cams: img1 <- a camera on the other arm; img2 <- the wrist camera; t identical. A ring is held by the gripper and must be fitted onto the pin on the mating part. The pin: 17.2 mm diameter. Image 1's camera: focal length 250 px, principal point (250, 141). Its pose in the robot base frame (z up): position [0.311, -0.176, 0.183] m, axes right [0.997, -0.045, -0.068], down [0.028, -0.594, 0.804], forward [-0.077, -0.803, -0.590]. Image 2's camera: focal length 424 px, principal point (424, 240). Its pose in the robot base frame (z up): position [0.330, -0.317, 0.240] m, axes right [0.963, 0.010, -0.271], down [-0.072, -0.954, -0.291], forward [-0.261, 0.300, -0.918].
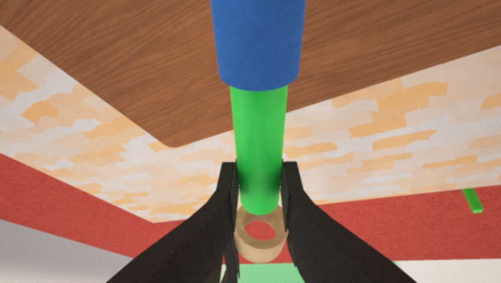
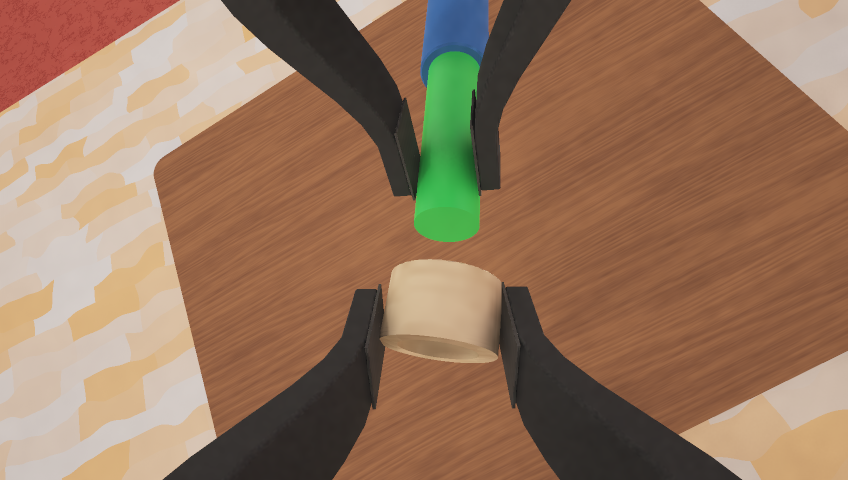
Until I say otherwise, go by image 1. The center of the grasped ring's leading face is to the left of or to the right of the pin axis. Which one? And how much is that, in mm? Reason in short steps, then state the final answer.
Leading end at (261, 221), pin at (259, 198)
Gap along the axis ≈ 16.6 mm
Pushed straight on, it lands at (261, 200)
Its miss has a component of 2.3 px to the right
Scale that way ≈ 2.28 px/mm
Offset = 2.3 / 2.28 = 1.0 mm
Answer: Right, 1.0 mm

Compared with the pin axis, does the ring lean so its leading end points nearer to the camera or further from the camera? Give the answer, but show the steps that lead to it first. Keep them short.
Leading end at (261, 221)
10 mm back along its center line: (260, 231)
If it were straight, that would be at (261, 232)
The difference has a component of 1.3 px further from the camera
At about 1.82 px/mm, that's 1.3 / 1.82 = 0.7 mm
Its rear end leans asin(0.7 / 10) = 4° that way, so its leading end points nearer to the camera
Answer: Nearer

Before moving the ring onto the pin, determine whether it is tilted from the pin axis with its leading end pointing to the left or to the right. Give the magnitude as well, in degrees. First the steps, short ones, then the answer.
Leading end at (261, 221)
10 mm back along its center line: (260, 231)
If it were straight, that would be at (261, 232)
The difference has a component of 1.8 px to the left
At about 1.97 px/mm, that's 1.8 / 1.97 = 0.9 mm
Its rear end leans asin(0.9 / 10) = 5° that way, so its leading end points to the right
Answer: Right, 5°
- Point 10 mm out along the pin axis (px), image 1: (259, 211)
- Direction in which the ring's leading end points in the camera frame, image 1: [0.06, -0.71, -0.70]
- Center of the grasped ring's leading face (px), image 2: (446, 281)
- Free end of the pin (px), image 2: (446, 225)
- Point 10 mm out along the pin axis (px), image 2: (444, 259)
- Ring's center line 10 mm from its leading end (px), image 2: (441, 322)
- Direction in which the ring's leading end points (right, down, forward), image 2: [0.15, -0.90, 0.42]
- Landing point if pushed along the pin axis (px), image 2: (449, 222)
